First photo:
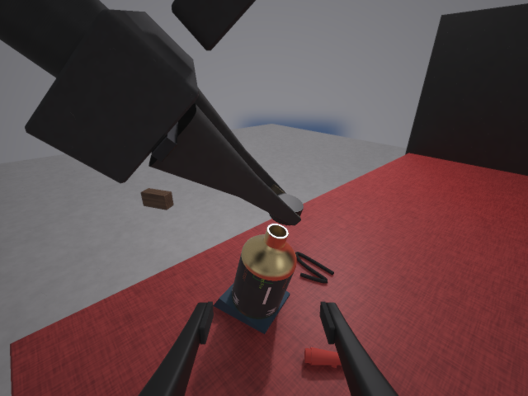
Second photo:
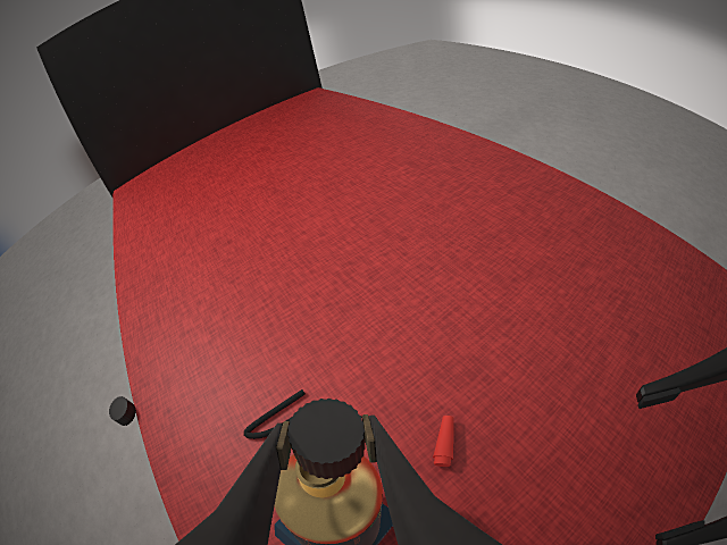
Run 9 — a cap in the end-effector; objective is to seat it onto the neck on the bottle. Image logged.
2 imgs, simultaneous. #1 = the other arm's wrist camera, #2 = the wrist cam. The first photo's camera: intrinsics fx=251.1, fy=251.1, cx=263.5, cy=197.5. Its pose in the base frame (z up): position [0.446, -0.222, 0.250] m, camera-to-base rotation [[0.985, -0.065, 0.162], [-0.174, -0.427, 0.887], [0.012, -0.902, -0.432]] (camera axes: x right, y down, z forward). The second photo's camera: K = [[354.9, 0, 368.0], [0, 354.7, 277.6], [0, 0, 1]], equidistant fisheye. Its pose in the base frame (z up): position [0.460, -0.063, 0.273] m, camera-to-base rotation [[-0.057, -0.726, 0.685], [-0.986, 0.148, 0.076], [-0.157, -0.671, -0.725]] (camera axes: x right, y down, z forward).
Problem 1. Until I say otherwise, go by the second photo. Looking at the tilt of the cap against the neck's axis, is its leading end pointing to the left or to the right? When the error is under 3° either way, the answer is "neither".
neither
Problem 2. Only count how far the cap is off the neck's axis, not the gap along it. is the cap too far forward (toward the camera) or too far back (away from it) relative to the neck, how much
too far forward, 4 mm
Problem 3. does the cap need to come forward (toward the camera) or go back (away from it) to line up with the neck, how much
back, 4 mm
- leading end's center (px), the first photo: [283, 215]
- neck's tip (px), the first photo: [277, 230]
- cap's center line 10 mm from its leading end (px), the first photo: [286, 206]
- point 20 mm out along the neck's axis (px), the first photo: [283, 215]
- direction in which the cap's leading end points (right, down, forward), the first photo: [-0.23, 0.82, 0.53]
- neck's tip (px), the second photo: [318, 466]
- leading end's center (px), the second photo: [329, 447]
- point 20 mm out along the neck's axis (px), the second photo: [313, 447]
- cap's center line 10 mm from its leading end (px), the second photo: [326, 435]
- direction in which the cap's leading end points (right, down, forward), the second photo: [0.00, 0.81, 0.58]
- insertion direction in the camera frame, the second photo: [0.01, 0.81, 0.59]
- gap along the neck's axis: 25 mm
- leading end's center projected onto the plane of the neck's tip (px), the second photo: [334, 471]
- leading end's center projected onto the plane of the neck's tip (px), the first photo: [276, 235]
